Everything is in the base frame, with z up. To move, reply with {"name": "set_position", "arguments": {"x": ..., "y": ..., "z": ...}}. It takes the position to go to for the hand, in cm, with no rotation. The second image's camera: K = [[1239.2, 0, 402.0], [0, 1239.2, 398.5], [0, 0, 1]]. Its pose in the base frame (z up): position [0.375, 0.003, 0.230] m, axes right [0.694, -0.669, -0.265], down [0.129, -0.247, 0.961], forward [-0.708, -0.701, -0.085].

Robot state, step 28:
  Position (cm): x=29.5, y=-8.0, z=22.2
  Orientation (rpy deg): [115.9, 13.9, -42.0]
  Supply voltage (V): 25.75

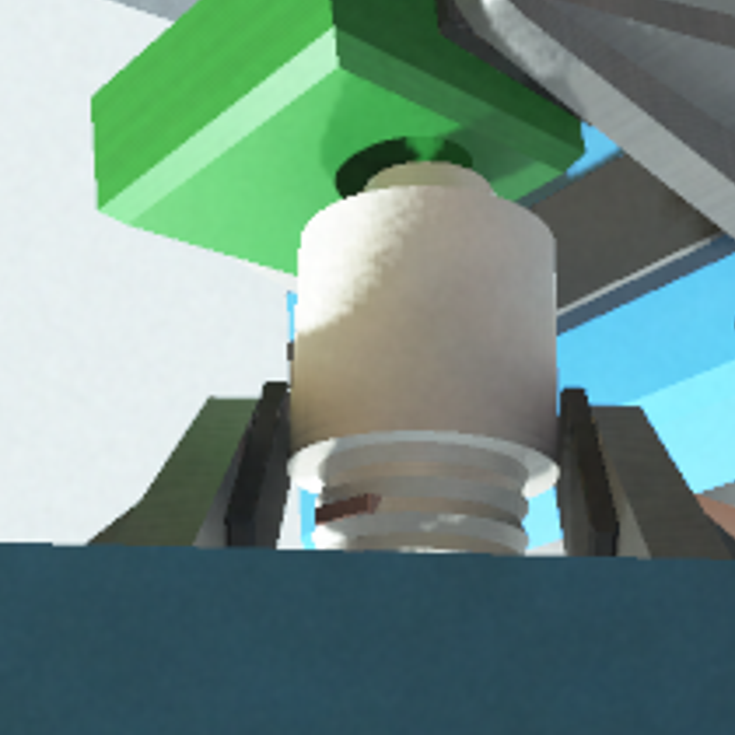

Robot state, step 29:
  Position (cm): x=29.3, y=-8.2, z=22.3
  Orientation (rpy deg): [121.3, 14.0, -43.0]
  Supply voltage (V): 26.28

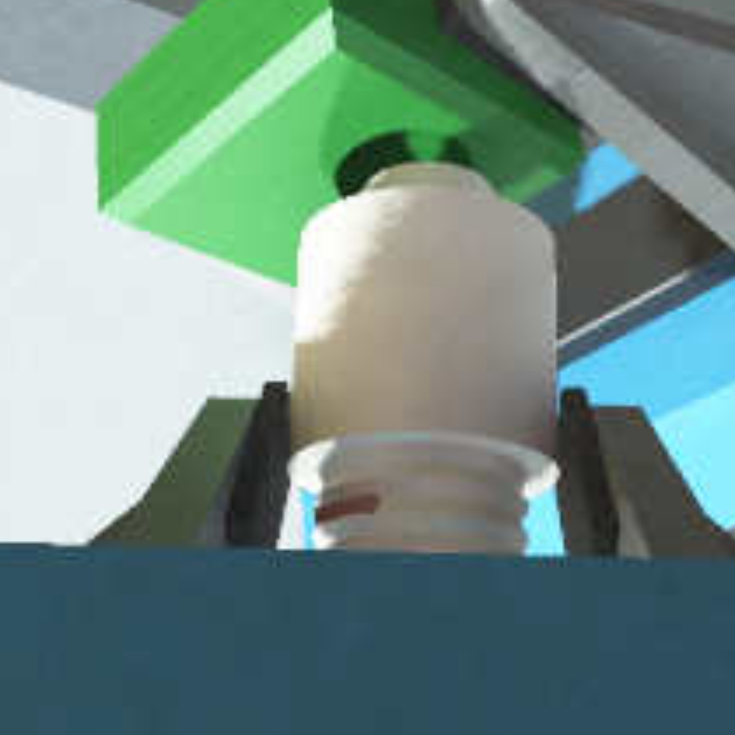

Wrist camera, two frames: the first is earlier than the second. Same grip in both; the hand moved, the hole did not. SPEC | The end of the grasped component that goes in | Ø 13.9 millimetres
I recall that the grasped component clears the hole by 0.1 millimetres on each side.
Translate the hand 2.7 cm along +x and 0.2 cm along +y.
{"name": "set_position", "arguments": {"x": 32.0, "y": -8.0, "z": 22.3}}
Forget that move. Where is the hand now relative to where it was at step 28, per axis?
x=-0.2, y=-0.2, z=0.1
